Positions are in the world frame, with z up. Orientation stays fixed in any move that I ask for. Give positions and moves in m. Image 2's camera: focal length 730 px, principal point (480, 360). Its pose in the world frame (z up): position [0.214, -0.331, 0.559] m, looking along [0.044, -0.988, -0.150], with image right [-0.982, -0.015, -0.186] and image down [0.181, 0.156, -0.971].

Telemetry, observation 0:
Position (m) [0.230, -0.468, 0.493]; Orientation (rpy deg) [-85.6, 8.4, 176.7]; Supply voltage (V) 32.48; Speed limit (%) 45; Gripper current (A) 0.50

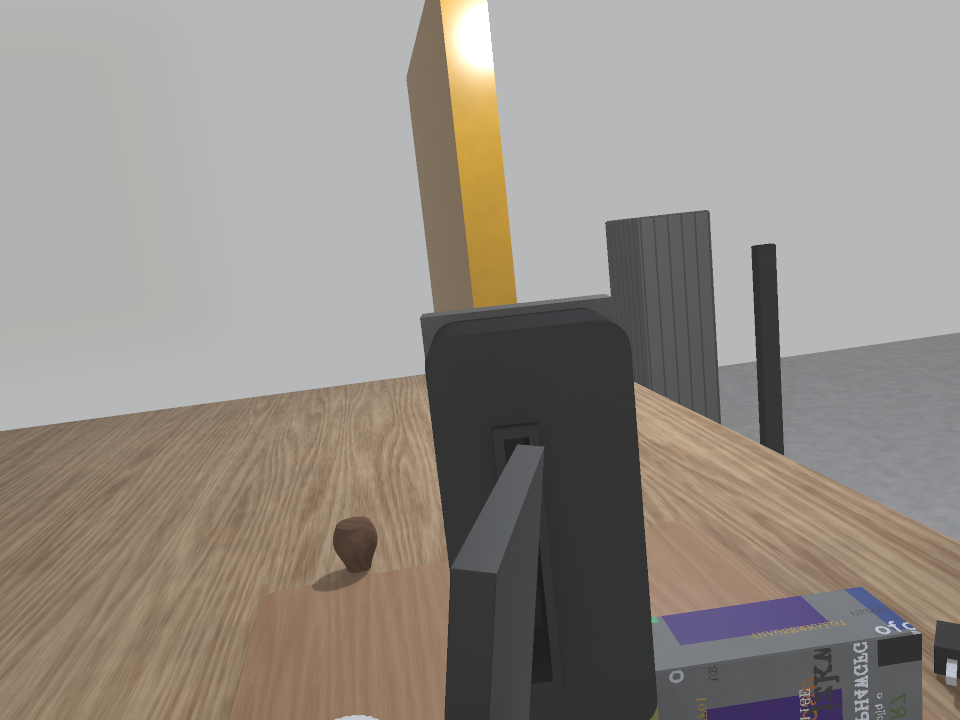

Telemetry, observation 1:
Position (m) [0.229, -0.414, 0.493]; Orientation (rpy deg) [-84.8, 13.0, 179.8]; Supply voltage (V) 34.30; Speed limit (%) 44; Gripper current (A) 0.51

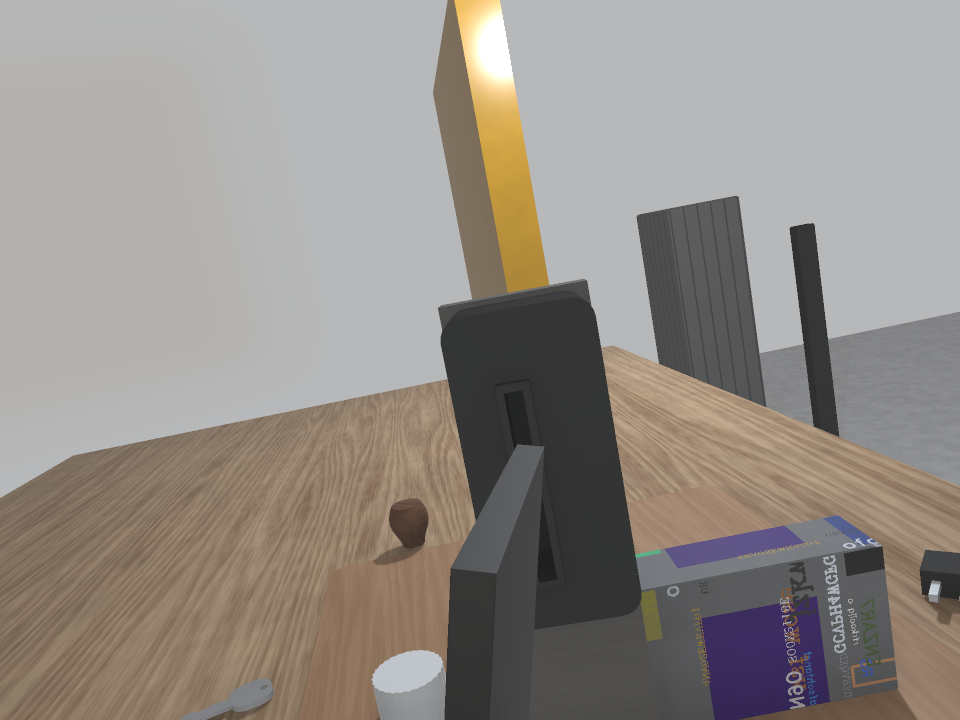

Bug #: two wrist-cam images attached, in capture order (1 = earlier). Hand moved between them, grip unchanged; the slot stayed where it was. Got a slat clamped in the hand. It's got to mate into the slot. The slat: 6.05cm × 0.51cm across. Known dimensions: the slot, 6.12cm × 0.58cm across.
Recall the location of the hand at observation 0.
[0.230, -0.468, 0.493]
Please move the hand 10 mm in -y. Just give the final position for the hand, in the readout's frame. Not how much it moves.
[0.229, -0.424, 0.493]
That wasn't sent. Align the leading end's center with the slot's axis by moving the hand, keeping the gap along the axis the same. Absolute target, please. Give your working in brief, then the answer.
Now at [0.229, -0.414, 0.493]
Move by [-0.003, 0.000, -0.007]
x: 0.229 - 0.003 = 0.226
y: -0.414 + 0.000 = -0.414
z: 0.493 - 0.007 = 0.486
=> [0.226, -0.414, 0.486]
